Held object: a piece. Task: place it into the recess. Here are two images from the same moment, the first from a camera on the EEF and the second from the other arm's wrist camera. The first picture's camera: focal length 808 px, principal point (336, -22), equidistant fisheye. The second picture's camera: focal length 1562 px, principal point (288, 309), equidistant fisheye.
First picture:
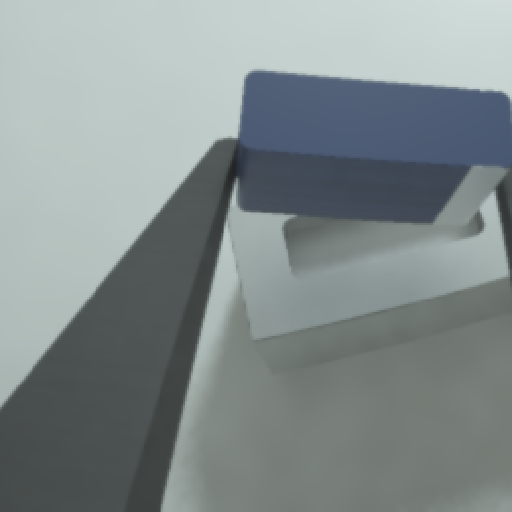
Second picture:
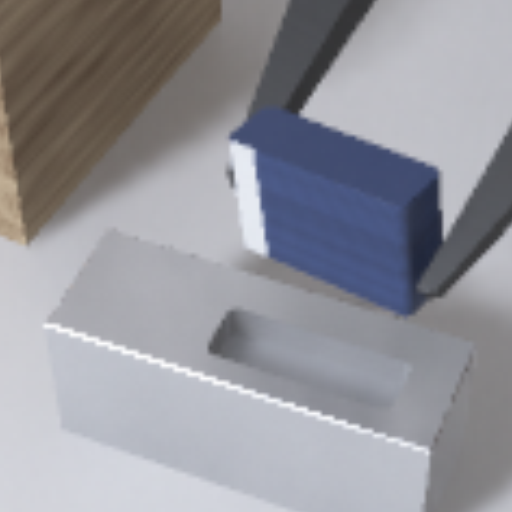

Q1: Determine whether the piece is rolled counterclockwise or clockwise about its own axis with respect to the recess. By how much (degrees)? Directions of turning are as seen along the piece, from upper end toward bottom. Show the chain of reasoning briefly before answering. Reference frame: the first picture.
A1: Across its bottom, its midline runs from (238, 175) to (469, 192)
Matched to the recess, that would run from (240, 205) to (464, 164)
So it's rolled about 16° clockwise
Answer: 16 degrees clockwise

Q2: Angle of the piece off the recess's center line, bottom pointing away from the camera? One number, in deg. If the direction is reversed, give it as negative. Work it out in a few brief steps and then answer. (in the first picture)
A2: Bottom at (355, 185)
20 mm back along its center line: (375, 133)
If it were straight, that would be at (354, 129)
The difference has a component of 3.1 px closer to the camera
At about 6.32 px/mm, that's 3.1 / 6.32 = 0.5 mm
Its upper end leans asin(0.5 / 20) = 1° that way, so its bottom points farther from the camera
Answer: 1

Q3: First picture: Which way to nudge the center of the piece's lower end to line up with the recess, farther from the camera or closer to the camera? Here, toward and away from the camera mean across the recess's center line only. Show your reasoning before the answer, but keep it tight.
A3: The first picture: bottom at (355, 185), recess at (383, 227)
The second picture: bottom at (342, 262), recess at (308, 358)
Let g be the gap along the axis, d the offset away from the first picture's camera, and s the offset to the right in the first picture
s ≈ -5.0 mm
In the first picture it looks 6.7 mm out along the axis: 0.35 g + 0.94 d + 0.04 s = 6.7
In the second picture it looks 17.4 mm out along the axis: 0.64 g - 0.62 d + 0.45 s = 17.4
Solving: g = 27.8 mm, d = -3.0 mm
Answer: farther

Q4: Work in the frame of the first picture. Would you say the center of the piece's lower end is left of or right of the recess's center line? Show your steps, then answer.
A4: Bottom at (355, 185), recess at (383, 227)
Gap along the axis ≈ 27.9 mm
Pushed straight in, it lands at (357, 241)
Its miss has a component of 25.8 px left
Scale that way ≈ 5.17 px/mm
Offset = 25.8 / 5.17 = 5.0 mm
Answer: left

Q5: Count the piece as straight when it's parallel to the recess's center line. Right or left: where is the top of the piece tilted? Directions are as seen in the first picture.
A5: right
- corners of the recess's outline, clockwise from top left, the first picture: (279, 220), (468, 174), (488, 232), (293, 281)
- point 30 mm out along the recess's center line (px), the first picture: (386, 163)
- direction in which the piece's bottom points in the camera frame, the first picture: [-0.12, 0.59, 0.80]
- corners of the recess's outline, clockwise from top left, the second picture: (230, 305), (413, 363), (390, 413), (203, 352)
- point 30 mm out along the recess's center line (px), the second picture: (311, 251)
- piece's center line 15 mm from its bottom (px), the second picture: (335, 196)
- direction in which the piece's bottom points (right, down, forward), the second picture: [0.10, 0.74, 0.67]
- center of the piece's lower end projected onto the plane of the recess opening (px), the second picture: (337, 361)

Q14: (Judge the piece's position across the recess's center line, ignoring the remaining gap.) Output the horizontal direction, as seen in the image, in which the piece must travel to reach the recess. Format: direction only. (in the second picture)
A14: left

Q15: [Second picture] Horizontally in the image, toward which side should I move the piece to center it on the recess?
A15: The left.
